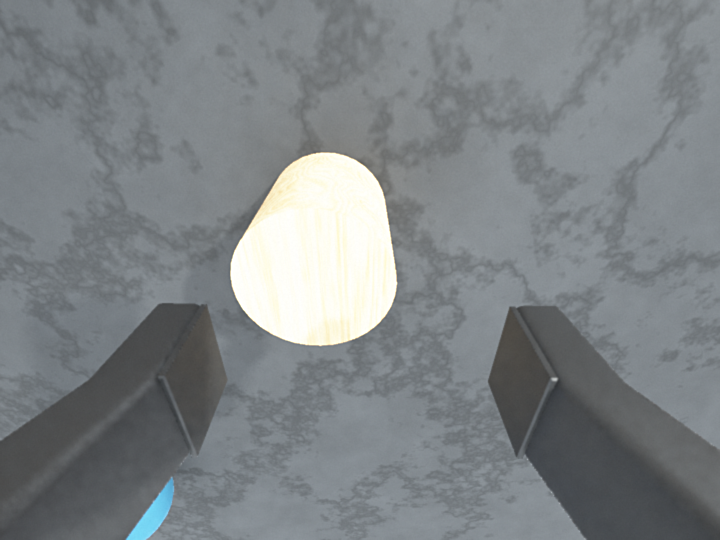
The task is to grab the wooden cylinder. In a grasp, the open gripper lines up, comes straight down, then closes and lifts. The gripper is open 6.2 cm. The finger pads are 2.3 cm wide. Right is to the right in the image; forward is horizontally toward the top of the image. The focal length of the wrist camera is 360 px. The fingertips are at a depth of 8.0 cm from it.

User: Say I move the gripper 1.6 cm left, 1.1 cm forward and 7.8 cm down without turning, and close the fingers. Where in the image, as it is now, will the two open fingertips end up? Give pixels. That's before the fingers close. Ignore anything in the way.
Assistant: (237, 182) and (397, 184)

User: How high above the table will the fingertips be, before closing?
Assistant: 4.3 cm

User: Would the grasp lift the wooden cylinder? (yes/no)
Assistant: no
